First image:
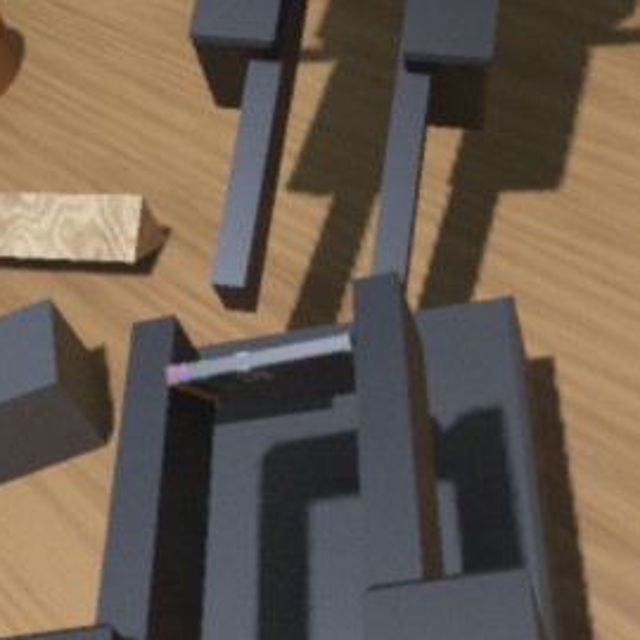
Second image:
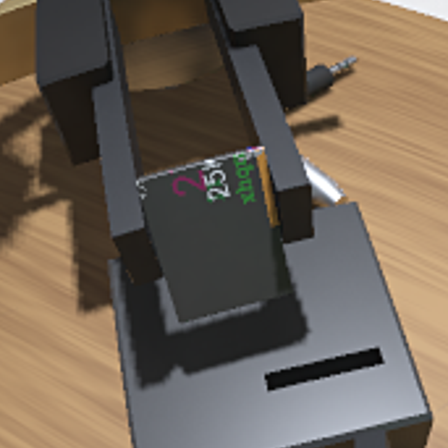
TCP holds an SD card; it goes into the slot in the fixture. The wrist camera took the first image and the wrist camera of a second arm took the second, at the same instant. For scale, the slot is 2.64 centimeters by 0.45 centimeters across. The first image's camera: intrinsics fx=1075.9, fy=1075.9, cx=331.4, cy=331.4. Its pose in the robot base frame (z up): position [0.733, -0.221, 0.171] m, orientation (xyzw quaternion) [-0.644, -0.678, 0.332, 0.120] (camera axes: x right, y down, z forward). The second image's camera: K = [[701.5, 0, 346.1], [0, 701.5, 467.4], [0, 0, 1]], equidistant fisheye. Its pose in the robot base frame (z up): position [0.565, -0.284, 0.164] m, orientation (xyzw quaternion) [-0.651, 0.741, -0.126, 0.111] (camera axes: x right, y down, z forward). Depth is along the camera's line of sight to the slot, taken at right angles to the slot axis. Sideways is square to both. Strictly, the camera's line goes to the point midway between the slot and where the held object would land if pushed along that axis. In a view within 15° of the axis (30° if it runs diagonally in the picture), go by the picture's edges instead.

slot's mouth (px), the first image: (259, 408)
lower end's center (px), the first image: (319, 392)
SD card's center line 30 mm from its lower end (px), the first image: (261, 361)
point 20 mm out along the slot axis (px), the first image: (219, 338)
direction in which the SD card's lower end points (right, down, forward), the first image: [0.23, 0.19, 0.95]
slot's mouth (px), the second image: (324, 368)
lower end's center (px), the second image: (235, 306)
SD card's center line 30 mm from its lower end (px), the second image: (201, 171)
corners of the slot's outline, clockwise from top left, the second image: (263, 374), (379, 346), (384, 363), (268, 391)
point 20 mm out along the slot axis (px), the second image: (321, 321)
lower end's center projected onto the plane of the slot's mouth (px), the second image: (245, 345)
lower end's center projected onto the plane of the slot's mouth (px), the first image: (346, 448)

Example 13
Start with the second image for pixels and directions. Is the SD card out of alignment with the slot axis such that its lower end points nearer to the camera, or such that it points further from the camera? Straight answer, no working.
nearer

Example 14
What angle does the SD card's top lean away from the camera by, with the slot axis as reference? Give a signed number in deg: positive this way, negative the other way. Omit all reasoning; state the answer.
+26.9

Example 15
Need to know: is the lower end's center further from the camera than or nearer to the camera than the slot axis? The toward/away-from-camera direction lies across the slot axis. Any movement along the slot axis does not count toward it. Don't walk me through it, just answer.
further

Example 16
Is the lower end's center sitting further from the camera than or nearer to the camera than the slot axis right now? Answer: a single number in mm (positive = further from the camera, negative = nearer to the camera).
+9.3

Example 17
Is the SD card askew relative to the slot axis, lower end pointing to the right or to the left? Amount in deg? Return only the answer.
right, 2.6°

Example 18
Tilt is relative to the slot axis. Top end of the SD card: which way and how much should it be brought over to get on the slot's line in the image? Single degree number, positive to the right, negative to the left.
2.6°

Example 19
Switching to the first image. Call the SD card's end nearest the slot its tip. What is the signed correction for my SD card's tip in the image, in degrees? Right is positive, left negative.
-10.4°

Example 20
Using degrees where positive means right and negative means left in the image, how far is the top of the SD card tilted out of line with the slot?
-10.4°
